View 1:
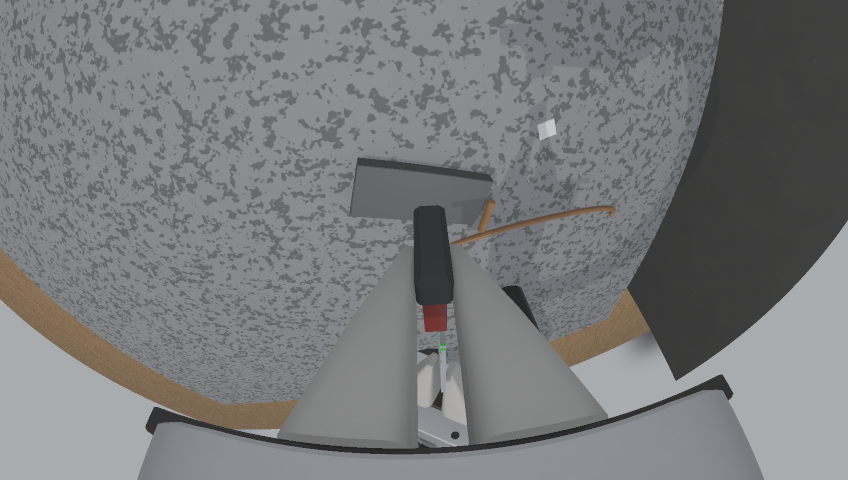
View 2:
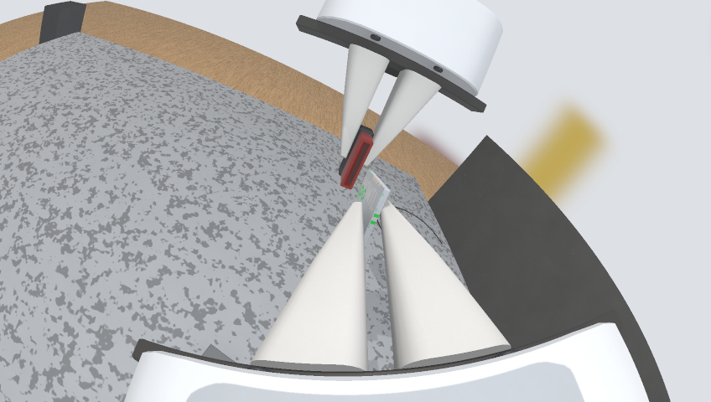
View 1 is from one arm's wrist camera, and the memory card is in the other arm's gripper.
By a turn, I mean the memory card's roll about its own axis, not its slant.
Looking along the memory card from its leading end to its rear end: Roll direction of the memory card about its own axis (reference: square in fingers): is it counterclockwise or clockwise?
Counterclockwise
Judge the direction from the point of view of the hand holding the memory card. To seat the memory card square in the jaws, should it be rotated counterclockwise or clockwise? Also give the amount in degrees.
Counterclockwise, 27°
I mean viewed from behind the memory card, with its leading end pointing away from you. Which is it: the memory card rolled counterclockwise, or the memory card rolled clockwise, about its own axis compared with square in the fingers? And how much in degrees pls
Clockwise, 27°
